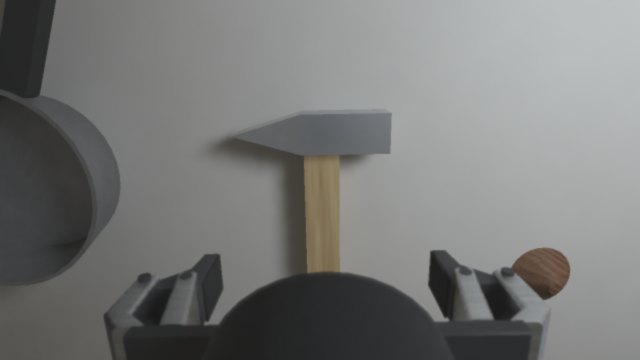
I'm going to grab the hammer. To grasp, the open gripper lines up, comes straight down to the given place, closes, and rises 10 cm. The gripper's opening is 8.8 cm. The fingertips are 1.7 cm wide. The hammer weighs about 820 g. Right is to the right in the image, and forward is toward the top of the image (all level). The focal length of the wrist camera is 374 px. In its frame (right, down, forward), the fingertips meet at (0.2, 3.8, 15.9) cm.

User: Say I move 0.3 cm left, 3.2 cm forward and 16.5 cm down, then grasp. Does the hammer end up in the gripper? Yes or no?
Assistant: No

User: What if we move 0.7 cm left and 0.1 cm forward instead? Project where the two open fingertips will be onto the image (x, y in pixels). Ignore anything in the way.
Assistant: (206, 268) and (413, 265)

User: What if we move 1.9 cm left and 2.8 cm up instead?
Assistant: (149, 311) and (397, 307)

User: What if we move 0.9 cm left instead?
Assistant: (202, 271) and (408, 268)

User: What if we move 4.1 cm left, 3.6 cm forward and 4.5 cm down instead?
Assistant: (159, 165) and (330, 161)
